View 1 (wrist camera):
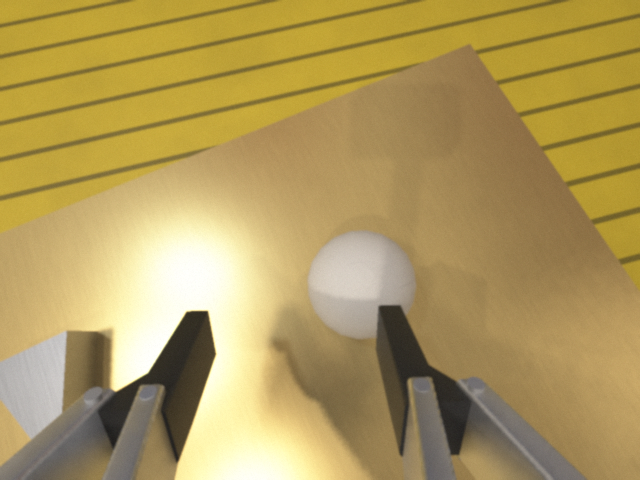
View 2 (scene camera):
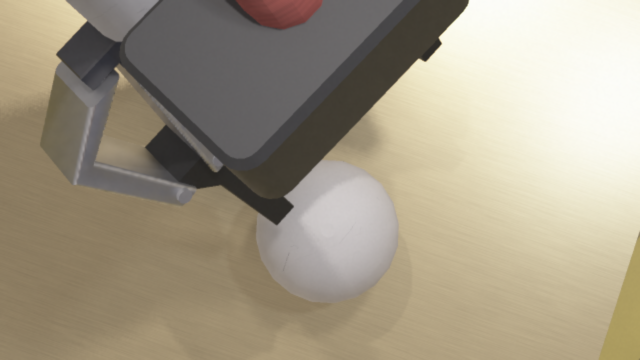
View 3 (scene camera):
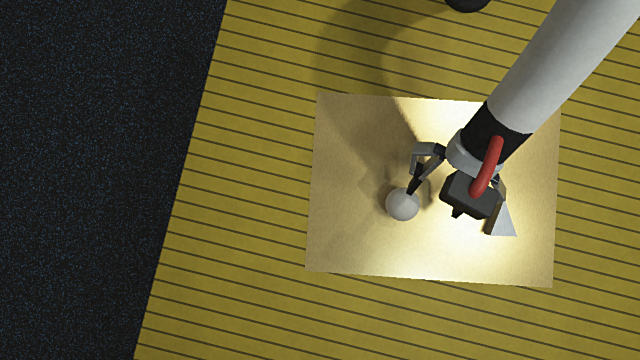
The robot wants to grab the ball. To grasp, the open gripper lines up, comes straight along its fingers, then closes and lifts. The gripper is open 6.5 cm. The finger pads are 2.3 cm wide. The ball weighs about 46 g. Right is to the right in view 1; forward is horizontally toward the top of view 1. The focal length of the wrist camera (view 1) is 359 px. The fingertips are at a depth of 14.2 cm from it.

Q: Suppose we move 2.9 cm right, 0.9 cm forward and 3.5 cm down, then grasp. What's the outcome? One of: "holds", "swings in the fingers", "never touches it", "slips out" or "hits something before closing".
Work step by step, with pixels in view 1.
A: Open fingertips: [293, 315] and [424, 311]
Their height above the table: 2.2 cm
Way in: clear.
The fingers overlap it by 2.0 cm from their tips.
Width at the pads: 4.9 cm
Once gripped, the pads press on it about 20° from head-on.
Weight: about 46 g
Center of mass: [360, 283]
The pads can hold that.
Answer: holds
